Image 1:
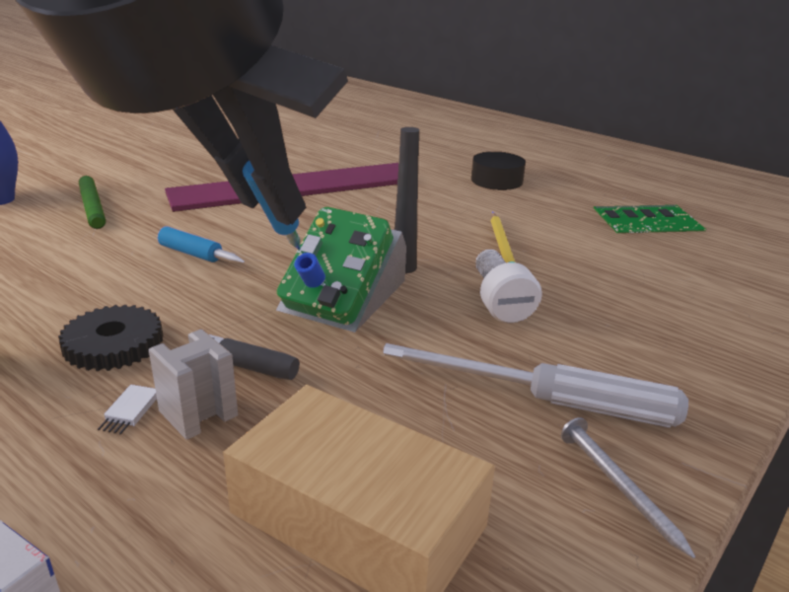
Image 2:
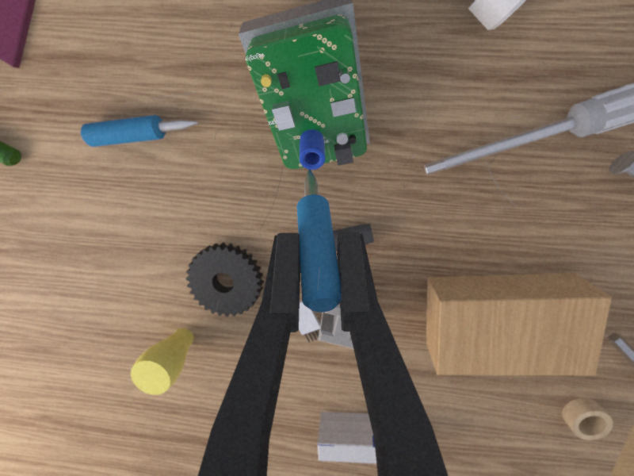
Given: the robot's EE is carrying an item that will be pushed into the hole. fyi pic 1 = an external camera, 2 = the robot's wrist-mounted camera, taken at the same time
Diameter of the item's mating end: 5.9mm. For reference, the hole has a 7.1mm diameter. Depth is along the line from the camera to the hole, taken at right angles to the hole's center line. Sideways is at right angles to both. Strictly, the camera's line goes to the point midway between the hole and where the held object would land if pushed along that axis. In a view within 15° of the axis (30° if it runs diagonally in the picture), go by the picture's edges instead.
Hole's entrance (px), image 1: [305, 261]
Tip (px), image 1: [299, 249]
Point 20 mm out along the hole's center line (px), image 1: [293, 240]
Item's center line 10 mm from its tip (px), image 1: [293, 239]
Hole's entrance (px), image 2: [312, 159]
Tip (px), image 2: [309, 169]
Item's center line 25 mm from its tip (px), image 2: [313, 209]
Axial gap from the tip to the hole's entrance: 8.9 mm
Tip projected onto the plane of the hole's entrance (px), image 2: [309, 157]
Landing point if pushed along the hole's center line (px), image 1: [304, 259]
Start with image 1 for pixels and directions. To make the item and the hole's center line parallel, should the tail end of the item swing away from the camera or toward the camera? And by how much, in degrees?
3° away
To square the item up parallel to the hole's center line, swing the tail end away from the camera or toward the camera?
Away
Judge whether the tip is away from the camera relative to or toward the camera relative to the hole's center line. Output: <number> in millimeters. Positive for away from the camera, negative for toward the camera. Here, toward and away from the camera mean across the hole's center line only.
1.8
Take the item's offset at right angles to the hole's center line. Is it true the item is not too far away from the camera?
No
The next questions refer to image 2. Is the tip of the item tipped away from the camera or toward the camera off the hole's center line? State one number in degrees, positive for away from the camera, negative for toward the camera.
-1
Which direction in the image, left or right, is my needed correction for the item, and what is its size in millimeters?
Right, 1.4 mm
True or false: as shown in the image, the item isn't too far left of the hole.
False
